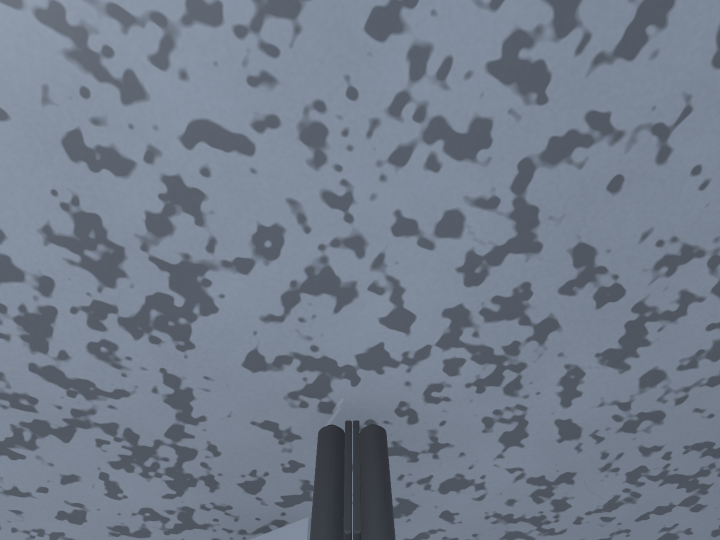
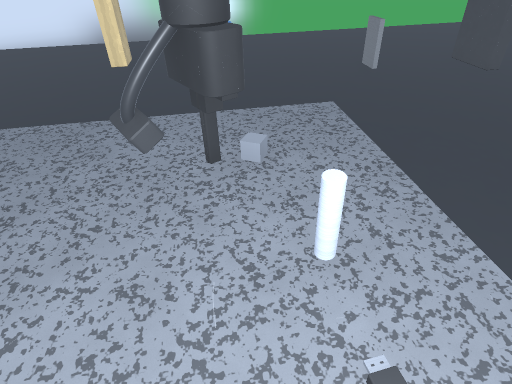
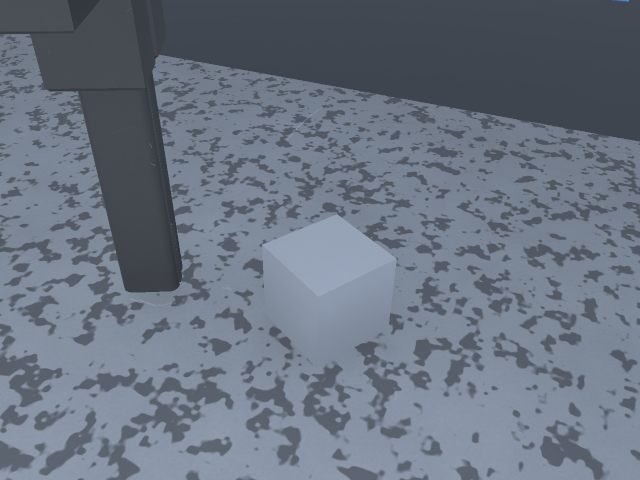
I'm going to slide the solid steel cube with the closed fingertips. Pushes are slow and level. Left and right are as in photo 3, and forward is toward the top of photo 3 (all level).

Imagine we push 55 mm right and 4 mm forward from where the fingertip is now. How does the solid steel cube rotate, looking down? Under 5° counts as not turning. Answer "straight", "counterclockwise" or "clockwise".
clockwise
